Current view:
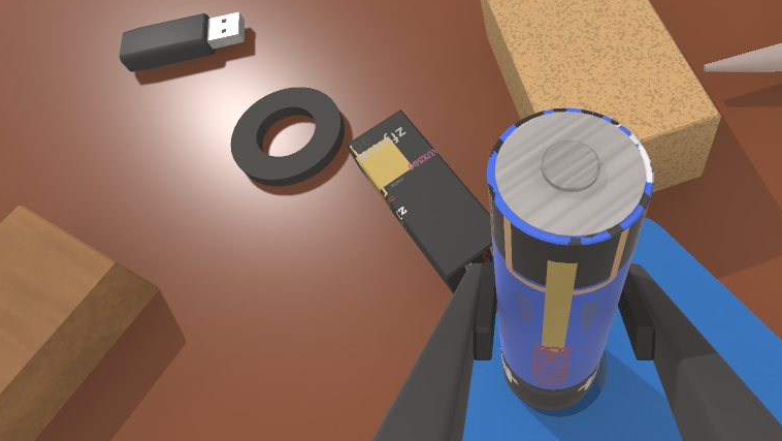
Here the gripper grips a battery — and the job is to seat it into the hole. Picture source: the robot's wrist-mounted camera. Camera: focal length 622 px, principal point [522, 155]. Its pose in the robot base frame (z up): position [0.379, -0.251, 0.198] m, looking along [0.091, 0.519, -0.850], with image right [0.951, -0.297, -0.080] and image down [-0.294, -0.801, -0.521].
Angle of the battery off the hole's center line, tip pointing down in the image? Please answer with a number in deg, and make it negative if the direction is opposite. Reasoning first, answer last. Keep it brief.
Tip at [549, 361]
50 mm back along its center line: [563, 236]
If it were straight, that would be at [532, 266]
The difference has a component of 30.3 px up in the image
At about 7.34 px/mm, that's 30.3 / 7.34 = 4.1 mm
Its top leans asin(4.1 / 50) = 5° that way, so its tip points down in the image
So: +5

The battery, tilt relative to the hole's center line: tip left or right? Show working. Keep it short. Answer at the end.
Tip at [549, 361]
50 mm back along its center line: [563, 236]
If it were straight, that would be at [532, 266]
The difference has a component of 31.4 px right
At about 7.86 px/mm, that's 31.4 / 7.86 = 4.0 mm
Its top leans asin(4.0 / 50) = 5° that way, so its tip points left
So: Left

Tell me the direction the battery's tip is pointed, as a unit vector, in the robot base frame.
[-0.10, -0.05, -0.99]

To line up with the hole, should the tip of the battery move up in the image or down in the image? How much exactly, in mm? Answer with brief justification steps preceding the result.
Tip at [549, 361], hole at [558, 364]
Gap along the axis ≈ 1.1 mm
Pushed straight in, it lands at [549, 363]
Its miss has a component of 1.8 px up in the image
Scale that way ≈ 5.28 px/mm
Offset = 1.8 / 5.28 = 0.3 mm
So: Down, 0.3 mm

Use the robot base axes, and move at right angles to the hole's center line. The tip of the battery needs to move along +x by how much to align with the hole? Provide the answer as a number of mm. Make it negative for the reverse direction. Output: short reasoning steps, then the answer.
Move right ≈ 1.6 mm, along [0.95, -0.30, 0.00]
Move down in the image ≈ 0.3 mm, along [-0.30, -0.95, 0.00]
x: 1.6 × 0.95 + 0.3 × -0.3 = 1.4 mm
So: +1.4

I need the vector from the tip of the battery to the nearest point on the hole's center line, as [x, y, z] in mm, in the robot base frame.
[1.4, -0.8, 0.0]
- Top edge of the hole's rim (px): [556, 316]
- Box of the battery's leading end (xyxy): [502, 316, 596, 411]
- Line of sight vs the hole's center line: 13 degrees
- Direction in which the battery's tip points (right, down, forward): [0.00, 0.59, 0.81]
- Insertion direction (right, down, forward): [0.08, 0.52, 0.85]
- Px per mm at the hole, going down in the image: 5.3
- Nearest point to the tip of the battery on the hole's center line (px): [557, 363]
